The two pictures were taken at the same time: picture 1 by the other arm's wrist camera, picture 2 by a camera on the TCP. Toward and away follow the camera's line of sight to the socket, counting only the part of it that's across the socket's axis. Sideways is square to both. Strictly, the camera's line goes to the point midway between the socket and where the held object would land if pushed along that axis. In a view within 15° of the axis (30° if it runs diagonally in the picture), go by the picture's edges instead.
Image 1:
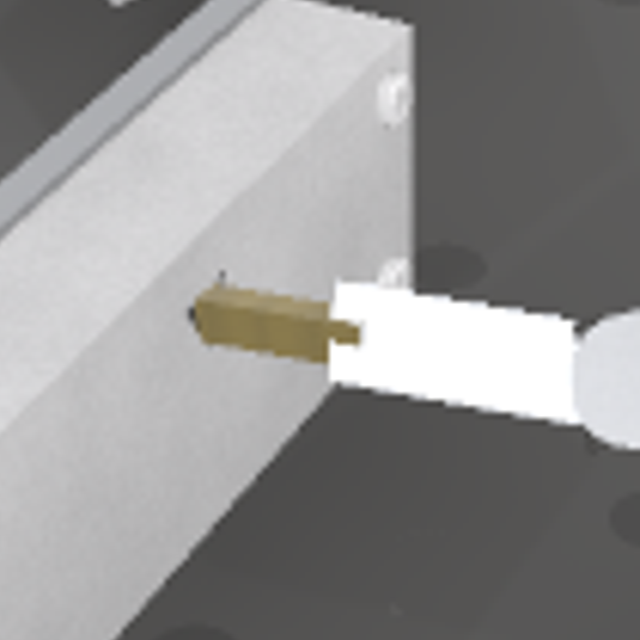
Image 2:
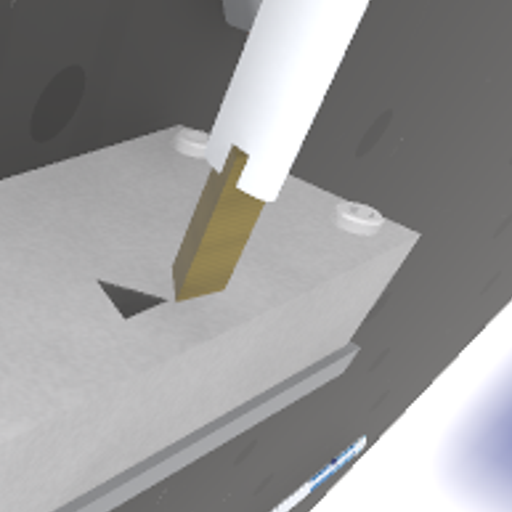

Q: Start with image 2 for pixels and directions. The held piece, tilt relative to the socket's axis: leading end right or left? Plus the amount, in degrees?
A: 4 deg right
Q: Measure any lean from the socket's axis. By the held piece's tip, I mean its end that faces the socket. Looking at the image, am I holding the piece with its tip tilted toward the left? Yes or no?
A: No
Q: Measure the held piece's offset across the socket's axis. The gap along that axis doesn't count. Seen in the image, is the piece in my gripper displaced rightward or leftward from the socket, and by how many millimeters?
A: Rightward, 4.6 mm
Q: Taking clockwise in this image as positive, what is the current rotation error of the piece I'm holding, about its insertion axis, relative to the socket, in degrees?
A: +19°
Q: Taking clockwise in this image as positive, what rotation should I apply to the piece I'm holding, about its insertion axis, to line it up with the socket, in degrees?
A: -19°
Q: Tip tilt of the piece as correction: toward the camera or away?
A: As correction, the tip should be tilted 9° toward the camera.
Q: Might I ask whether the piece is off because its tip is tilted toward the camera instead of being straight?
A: No
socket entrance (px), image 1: [206, 310]
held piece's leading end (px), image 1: [202, 308]
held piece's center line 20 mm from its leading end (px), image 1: [416, 345]
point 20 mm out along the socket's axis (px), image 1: [401, 368]
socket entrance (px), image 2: [129, 299]
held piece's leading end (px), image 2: [189, 287]
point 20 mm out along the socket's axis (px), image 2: [223, 99]
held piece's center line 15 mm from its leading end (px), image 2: [249, 148]
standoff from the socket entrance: 2.0 mm
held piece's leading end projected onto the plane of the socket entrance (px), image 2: [180, 305]
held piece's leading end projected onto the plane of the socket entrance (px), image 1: [182, 302]
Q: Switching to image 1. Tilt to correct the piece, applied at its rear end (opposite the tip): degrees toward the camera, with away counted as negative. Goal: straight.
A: 7°
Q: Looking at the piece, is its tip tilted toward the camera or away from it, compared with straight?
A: toward
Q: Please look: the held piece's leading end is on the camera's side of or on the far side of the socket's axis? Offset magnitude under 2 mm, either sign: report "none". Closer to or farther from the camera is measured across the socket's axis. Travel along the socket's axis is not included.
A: camera's side
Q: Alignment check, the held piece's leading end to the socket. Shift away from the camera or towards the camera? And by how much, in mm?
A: 5.2 mm away
